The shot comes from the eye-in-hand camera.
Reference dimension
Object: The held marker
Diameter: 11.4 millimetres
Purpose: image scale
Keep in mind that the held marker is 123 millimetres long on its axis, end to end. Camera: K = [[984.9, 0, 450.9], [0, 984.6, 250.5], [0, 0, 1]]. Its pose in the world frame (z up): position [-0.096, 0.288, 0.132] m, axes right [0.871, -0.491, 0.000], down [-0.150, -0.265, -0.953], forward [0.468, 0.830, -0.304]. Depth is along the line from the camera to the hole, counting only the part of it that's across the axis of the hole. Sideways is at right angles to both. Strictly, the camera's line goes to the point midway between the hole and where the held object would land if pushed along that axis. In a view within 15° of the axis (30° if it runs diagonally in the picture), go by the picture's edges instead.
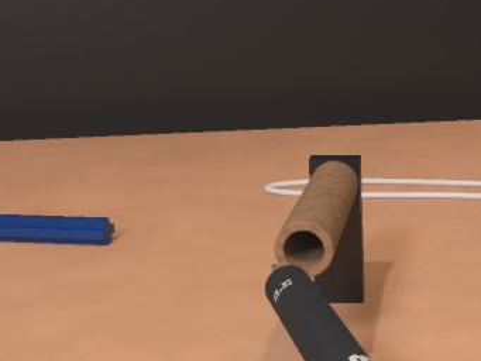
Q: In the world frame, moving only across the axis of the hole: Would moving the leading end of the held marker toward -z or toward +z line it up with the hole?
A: -z
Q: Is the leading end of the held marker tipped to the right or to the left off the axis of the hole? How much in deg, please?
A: 20° left
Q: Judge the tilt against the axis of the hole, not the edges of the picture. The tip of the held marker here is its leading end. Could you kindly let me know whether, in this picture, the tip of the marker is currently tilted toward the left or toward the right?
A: The tip is tilted toward the left.
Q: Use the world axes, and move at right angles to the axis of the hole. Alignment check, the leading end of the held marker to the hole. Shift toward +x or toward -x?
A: +x
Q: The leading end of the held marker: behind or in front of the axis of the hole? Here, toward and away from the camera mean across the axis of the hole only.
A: In front
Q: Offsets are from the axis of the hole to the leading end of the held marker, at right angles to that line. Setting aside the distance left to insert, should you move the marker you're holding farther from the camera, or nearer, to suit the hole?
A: Farther
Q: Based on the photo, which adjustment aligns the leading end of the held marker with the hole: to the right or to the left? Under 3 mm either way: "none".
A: Right
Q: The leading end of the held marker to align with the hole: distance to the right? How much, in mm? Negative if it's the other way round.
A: +5
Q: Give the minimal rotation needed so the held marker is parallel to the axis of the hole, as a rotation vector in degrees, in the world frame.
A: [-1, 1, -22]
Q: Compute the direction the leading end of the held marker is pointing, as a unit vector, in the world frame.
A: [0.13, 0.99, 0.03]
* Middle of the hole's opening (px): (303,250)
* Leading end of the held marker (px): (274,266)
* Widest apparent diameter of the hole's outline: 42 px
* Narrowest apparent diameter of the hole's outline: 39 px
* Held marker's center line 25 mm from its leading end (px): (296,300)
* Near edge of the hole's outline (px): (312,232)
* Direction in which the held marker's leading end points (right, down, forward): [-0.37, -0.31, 0.87]
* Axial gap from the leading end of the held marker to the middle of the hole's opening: 27 mm
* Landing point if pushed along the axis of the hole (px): (290,236)
